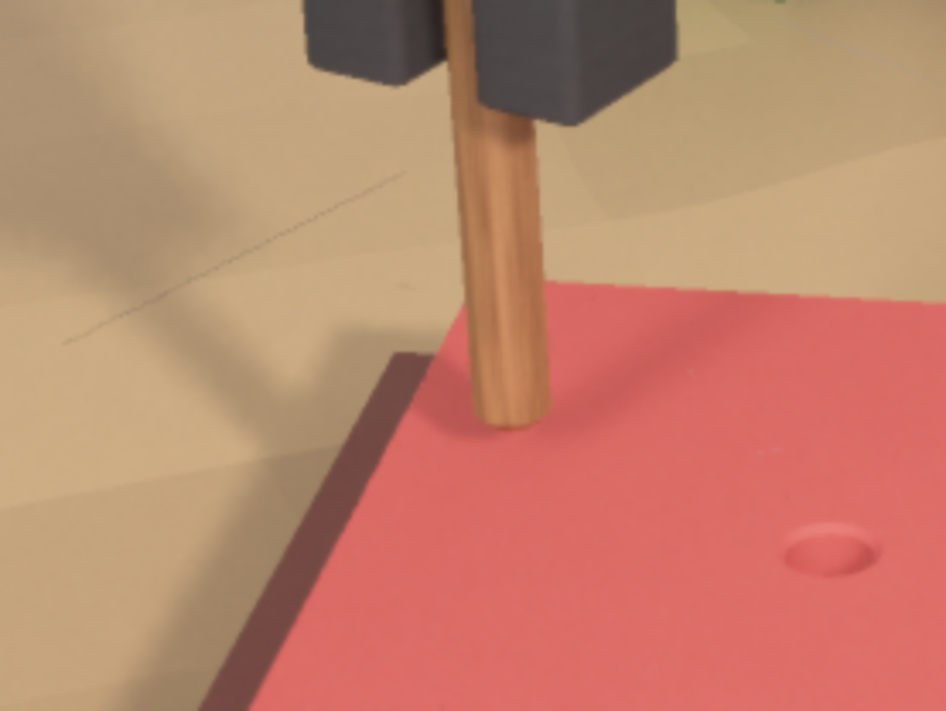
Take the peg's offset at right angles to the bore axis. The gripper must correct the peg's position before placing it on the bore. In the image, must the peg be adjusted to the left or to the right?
To the right
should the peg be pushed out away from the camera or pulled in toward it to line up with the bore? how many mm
pulled in toward the camera, 19 mm
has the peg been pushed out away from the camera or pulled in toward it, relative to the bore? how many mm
pushed out away from the camera, 19 mm
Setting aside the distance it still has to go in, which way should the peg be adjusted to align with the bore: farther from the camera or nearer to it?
Nearer
